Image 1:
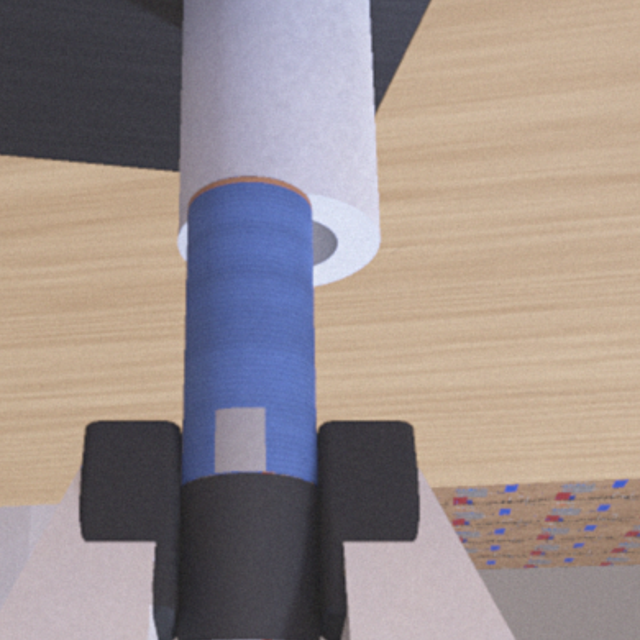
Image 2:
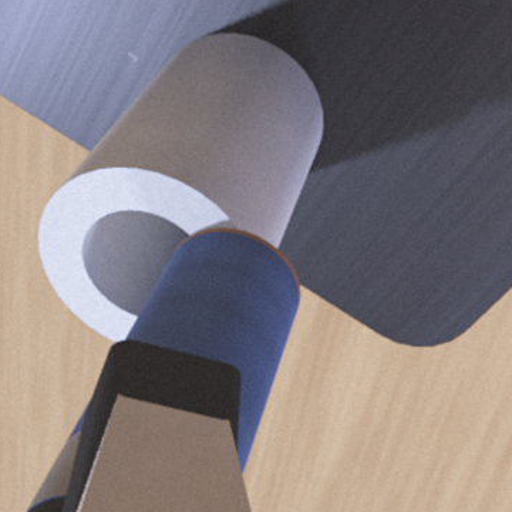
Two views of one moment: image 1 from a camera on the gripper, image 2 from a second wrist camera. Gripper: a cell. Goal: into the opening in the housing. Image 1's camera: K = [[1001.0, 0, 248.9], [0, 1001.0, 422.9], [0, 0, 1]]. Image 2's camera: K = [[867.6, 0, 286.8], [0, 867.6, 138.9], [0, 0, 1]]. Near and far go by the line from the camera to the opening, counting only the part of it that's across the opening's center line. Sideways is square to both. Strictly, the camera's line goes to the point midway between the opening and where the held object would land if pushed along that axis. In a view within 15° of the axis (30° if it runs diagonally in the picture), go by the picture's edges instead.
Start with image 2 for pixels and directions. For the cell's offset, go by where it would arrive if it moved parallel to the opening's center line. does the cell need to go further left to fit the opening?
yes

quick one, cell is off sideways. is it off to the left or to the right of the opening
to the right
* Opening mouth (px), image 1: (278, 245)
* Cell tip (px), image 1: (249, 207)
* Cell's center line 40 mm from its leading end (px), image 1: (249, 552)
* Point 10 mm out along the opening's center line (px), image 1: (279, 319)
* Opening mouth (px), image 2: (145, 267)
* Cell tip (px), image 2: (235, 281)
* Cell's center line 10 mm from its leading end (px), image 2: (206, 346)
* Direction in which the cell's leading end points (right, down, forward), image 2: [0.22, -0.47, 0.85]
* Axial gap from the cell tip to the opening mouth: 0.0 cm
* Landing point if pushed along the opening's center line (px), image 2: (235, 280)
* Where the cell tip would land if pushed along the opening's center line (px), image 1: (249, 205)
